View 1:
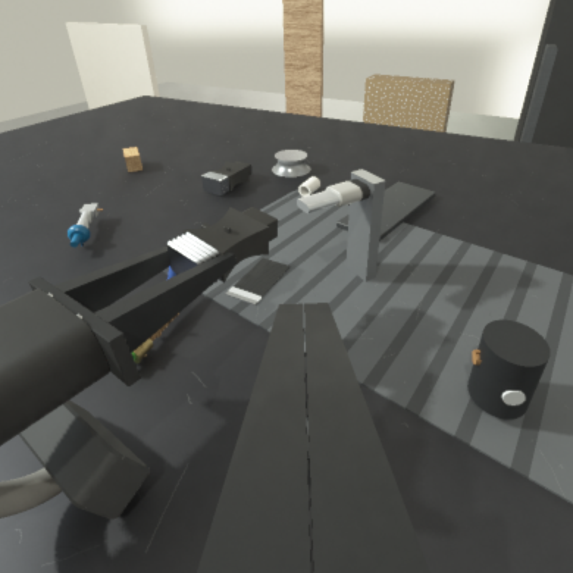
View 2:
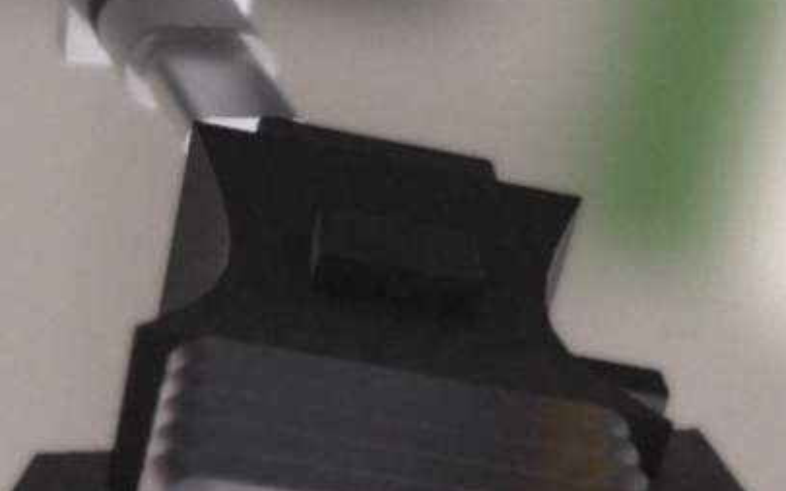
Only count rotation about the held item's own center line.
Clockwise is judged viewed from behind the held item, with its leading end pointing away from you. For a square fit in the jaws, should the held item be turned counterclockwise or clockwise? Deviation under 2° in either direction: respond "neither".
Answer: Counterclockwise
